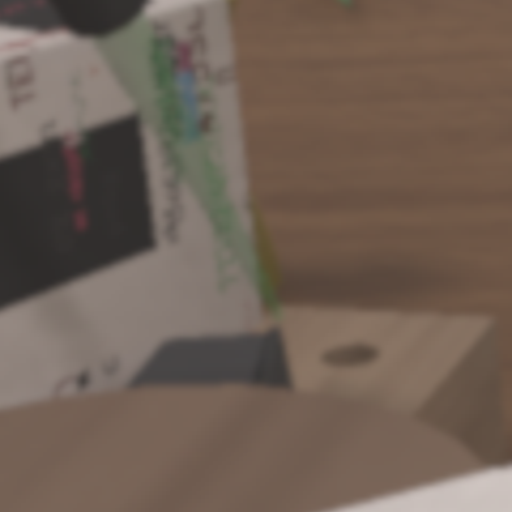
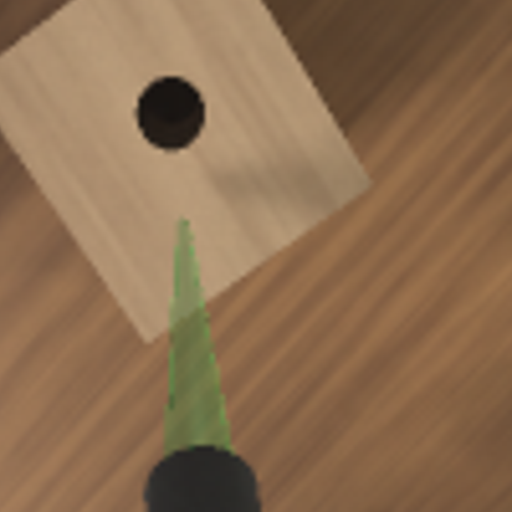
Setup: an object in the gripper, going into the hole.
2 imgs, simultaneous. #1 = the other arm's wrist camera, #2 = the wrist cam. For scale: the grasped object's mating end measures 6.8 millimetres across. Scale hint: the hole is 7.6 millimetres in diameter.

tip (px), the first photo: [279, 317]
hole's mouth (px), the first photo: [350, 355]
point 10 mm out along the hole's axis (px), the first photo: [343, 282]
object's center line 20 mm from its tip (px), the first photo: [210, 192]
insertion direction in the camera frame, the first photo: [0.04, 0.95, 0.32]
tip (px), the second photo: [182, 222]
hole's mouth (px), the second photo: [170, 113]
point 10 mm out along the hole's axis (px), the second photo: [170, 120]
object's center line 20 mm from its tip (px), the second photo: [189, 327]
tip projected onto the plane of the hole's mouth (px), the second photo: [182, 213]
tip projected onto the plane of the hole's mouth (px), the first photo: [286, 381]
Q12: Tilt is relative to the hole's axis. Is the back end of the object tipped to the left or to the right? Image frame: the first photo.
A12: left
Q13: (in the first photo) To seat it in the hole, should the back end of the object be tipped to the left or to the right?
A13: right
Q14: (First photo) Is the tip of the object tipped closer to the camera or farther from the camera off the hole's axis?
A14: farther
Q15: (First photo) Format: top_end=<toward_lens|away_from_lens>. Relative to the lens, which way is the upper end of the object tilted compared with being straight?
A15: top_end=toward_lens
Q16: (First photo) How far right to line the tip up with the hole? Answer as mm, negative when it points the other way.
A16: +8.2
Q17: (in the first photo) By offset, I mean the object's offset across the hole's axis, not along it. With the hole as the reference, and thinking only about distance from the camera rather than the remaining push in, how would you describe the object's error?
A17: Closer to the camera than the target
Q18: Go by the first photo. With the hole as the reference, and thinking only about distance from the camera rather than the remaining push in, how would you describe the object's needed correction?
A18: Further from the camera
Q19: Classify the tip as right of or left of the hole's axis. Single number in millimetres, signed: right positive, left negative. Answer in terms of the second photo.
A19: +1.2
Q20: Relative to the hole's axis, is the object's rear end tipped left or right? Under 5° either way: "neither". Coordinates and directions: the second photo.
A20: neither
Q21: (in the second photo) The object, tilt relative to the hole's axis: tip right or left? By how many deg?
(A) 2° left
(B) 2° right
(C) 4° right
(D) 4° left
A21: A
